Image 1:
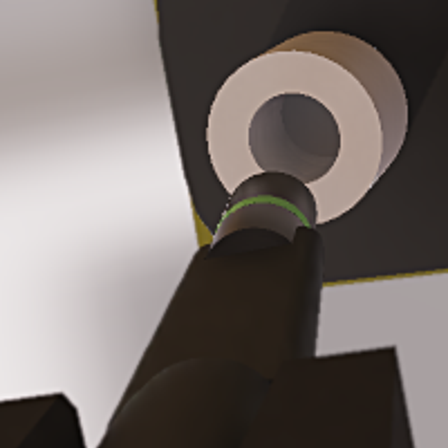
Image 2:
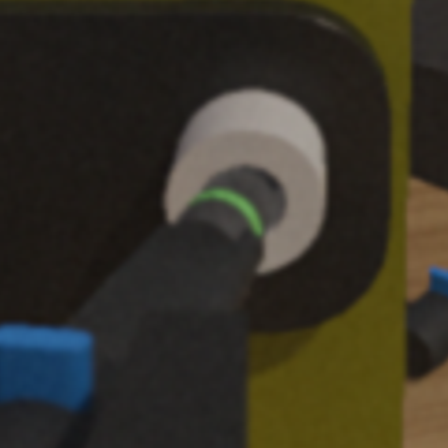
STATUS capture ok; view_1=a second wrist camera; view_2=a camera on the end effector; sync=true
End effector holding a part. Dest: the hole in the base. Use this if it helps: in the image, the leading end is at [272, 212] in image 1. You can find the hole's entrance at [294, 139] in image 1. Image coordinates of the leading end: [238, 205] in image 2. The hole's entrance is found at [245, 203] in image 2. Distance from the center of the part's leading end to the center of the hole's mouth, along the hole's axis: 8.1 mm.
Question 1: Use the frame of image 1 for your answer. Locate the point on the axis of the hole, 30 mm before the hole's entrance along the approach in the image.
[144, 261]
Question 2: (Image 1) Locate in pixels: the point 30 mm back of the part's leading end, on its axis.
[213, 409]
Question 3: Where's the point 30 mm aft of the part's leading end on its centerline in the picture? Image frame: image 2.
[111, 383]
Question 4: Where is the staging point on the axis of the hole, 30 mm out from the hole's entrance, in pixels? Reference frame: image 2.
[220, 398]
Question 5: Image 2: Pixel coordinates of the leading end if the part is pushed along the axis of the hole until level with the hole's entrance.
[243, 165]
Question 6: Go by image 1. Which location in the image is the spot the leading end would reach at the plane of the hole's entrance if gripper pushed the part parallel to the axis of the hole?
[303, 183]
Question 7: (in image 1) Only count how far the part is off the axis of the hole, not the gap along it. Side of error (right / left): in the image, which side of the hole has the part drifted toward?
Right
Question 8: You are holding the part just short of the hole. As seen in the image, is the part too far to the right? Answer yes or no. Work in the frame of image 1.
Yes
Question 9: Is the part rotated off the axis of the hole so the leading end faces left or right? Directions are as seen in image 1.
left
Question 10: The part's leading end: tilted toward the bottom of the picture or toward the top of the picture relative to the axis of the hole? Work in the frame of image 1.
up
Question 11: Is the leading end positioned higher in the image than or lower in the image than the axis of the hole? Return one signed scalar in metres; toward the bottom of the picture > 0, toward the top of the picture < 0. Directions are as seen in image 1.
0.0039
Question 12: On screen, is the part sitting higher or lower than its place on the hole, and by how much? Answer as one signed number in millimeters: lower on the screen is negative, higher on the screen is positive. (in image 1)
-3.9 mm
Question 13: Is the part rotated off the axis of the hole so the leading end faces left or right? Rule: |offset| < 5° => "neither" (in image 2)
right
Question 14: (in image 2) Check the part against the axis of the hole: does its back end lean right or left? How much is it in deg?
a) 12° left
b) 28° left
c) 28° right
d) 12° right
a
